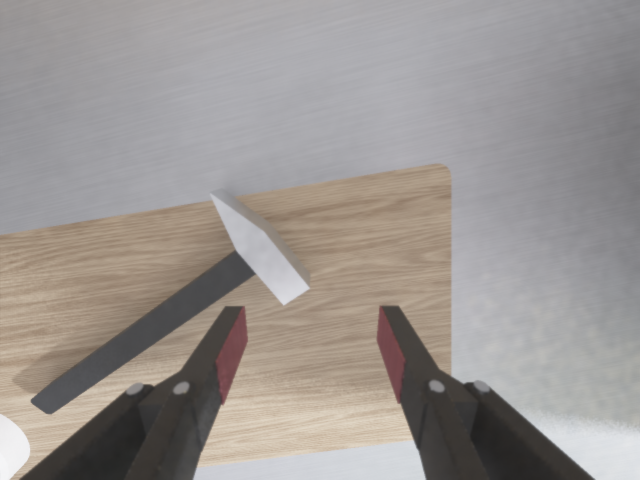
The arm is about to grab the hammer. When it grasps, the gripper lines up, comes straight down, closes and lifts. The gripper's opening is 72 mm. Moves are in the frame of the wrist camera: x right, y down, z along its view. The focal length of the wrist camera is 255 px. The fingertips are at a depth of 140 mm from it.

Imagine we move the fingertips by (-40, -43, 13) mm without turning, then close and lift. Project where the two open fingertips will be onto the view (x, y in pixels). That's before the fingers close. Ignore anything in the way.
(185, 244) and (306, 244)

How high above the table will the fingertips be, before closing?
24 mm

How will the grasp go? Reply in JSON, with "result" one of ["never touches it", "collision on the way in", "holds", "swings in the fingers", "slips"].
{"result": "never touches it"}
